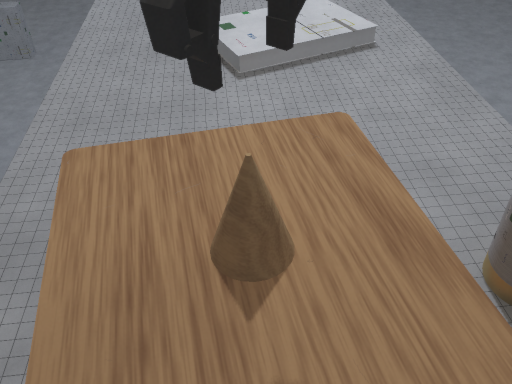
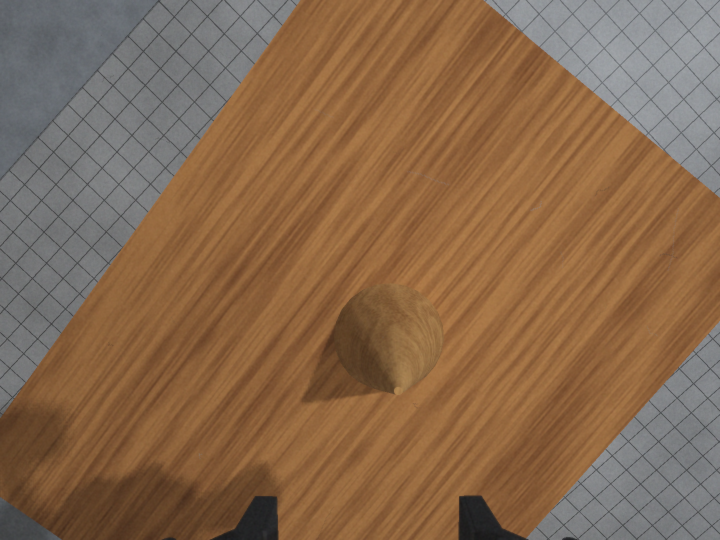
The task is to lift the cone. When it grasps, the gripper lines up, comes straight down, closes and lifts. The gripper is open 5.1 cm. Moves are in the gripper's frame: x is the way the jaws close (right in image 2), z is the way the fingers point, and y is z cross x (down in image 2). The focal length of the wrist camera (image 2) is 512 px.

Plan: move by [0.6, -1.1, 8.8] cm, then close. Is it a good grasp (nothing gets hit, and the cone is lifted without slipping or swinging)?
Yes
